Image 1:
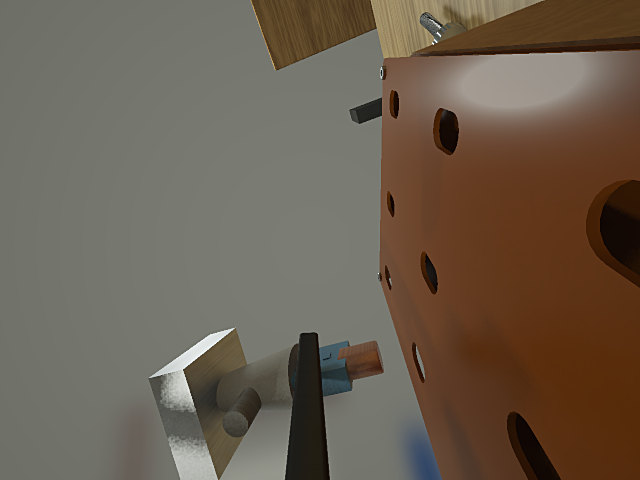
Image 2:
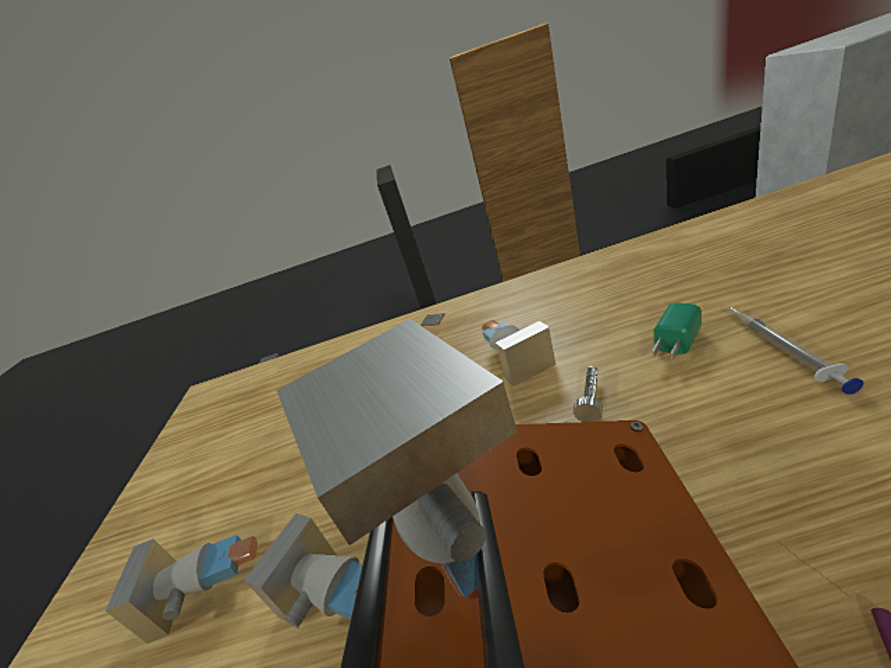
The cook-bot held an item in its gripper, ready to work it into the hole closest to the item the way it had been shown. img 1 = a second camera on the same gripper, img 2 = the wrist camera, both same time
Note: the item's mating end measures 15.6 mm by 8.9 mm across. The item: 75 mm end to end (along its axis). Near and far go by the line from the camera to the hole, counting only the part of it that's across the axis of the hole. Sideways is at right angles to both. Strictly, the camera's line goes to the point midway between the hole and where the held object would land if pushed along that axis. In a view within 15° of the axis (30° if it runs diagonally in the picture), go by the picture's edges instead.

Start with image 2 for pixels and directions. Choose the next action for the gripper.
Tilt the item's rear end 14 degrees right, pivoting on its tip. Twist it 29 degrees clockwise, as seen from its rear end. Move the item 0.011 m left and 0.006 m away from the camera. Then guide it straight in.

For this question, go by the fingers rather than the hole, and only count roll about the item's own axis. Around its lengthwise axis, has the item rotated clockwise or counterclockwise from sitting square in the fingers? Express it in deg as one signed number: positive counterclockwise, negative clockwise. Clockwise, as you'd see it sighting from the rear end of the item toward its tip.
+29

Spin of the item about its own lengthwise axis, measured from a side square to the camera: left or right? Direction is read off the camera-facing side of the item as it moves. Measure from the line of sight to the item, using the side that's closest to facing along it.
right
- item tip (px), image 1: (380, 355)
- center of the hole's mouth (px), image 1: (418, 361)
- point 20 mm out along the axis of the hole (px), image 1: (366, 365)
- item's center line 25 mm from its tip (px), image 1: (314, 371)
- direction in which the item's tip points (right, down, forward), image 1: [0.94, -0.29, -0.18]
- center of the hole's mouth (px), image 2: (429, 590)
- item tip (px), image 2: (464, 576)
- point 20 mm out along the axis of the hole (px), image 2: (426, 553)
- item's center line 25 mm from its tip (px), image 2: (440, 525)
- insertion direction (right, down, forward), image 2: [0.05, 0.86, 0.51]
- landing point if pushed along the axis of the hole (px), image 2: (465, 605)
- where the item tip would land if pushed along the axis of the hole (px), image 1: (424, 352)

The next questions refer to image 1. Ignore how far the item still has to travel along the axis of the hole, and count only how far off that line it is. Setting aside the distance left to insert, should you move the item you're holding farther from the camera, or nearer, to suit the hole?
Farther

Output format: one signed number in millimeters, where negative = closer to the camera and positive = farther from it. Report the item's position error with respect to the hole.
-12
